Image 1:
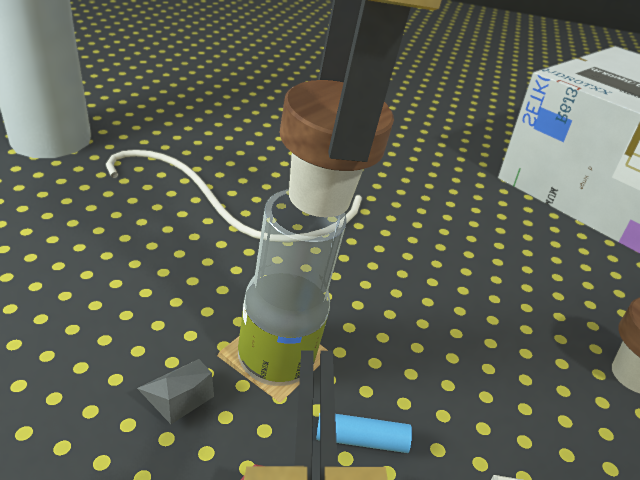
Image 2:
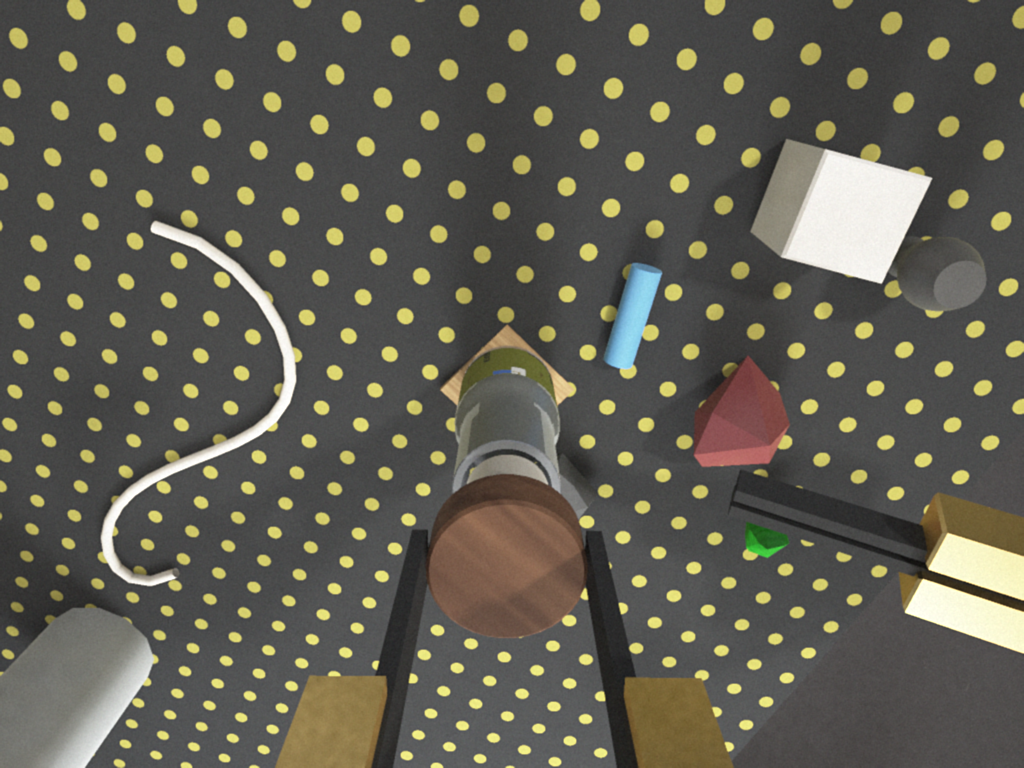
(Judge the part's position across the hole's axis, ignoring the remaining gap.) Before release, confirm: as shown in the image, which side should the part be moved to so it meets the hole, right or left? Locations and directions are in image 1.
Left

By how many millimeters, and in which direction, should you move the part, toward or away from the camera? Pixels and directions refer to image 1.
0.7 mm toward the camera
